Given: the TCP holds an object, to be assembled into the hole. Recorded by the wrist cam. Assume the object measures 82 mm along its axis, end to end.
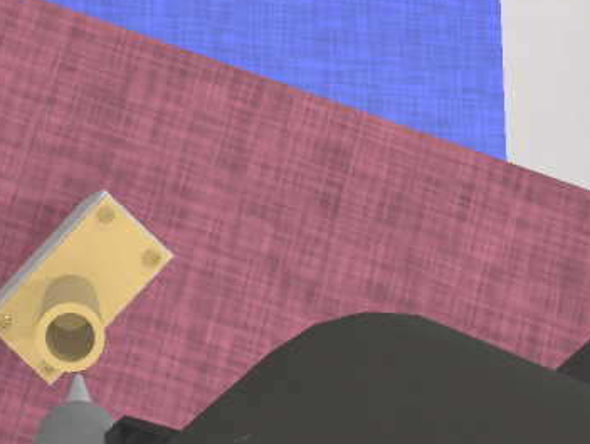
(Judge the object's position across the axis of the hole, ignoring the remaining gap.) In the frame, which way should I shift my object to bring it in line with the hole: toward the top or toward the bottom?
top
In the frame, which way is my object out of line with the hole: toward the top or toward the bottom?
bottom
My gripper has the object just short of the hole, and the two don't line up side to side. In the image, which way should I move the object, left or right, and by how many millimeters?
Left, 2.3 mm
